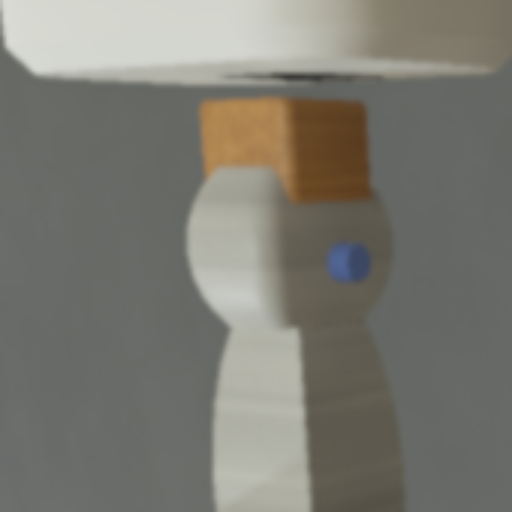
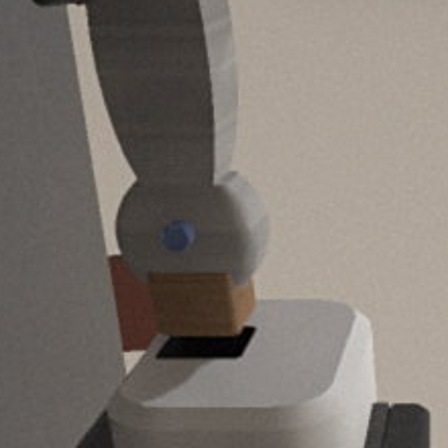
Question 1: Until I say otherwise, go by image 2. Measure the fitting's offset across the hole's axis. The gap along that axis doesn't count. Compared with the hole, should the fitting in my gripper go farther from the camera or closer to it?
It should go closer to the camera.

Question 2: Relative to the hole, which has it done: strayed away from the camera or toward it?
away

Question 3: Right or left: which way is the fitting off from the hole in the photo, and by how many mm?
Right, 1 mm
